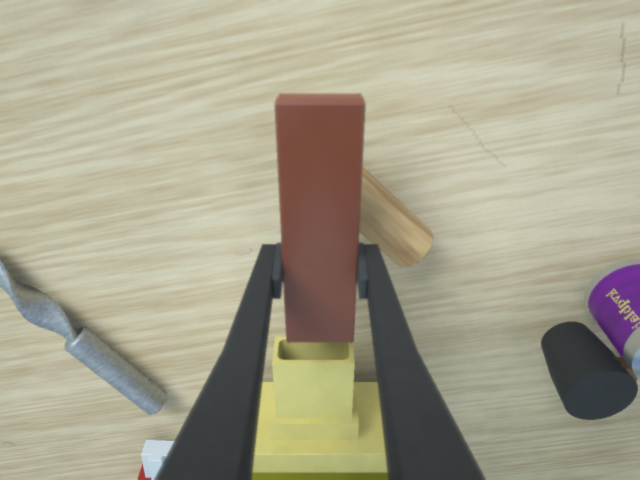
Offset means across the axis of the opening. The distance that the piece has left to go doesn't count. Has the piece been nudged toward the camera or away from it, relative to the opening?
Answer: Toward it
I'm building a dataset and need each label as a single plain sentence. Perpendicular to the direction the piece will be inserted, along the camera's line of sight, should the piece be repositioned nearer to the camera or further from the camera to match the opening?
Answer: It should be repositioned further from the camera.
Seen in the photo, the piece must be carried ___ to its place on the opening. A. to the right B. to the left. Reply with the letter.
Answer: B
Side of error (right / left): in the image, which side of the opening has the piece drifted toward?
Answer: Right
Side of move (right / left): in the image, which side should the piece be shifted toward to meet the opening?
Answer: Left
